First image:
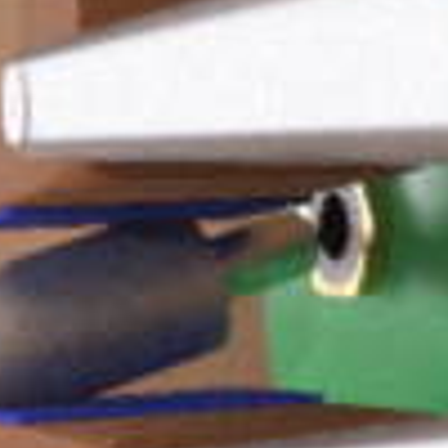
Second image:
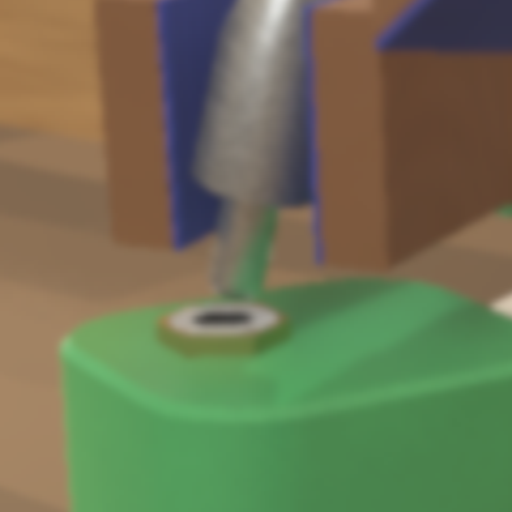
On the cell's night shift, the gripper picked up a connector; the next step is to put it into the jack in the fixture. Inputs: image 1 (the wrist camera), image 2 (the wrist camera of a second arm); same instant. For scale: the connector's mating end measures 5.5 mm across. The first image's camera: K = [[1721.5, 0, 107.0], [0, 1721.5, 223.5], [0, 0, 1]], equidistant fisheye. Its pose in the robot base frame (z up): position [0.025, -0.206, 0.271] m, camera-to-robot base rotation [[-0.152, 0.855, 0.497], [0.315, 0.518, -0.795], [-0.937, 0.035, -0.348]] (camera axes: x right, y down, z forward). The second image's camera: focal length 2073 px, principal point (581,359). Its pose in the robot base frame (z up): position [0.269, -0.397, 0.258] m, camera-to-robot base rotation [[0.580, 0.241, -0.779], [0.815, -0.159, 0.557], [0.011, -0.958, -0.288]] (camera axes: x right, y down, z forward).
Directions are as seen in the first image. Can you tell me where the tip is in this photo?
(308,238)
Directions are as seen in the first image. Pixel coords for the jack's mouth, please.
(334,226)
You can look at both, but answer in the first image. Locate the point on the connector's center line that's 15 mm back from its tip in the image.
(148,294)
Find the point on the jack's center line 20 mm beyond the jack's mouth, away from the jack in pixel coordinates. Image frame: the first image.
(109,236)
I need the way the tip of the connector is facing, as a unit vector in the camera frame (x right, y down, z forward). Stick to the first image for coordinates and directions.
[0.88, -0.29, 0.36]
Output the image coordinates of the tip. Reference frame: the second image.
(232,291)
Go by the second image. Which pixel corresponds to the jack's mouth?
(223,319)
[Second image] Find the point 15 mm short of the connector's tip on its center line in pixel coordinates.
(265,144)
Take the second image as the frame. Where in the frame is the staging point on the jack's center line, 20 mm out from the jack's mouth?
(214,112)
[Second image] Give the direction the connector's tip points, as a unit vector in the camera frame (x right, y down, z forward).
[-0.26, 0.90, 0.35]
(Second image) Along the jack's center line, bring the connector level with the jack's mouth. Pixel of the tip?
(234,318)
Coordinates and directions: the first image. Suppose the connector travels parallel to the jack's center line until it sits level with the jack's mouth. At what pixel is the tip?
(337,237)
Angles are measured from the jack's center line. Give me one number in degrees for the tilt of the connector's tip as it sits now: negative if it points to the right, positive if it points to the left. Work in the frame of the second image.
+13.4°
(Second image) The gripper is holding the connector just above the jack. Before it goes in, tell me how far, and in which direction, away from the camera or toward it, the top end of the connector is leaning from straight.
6.7 degrees, toward the camera
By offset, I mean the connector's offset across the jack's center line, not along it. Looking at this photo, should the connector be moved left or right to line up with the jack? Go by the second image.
It should be moved left.
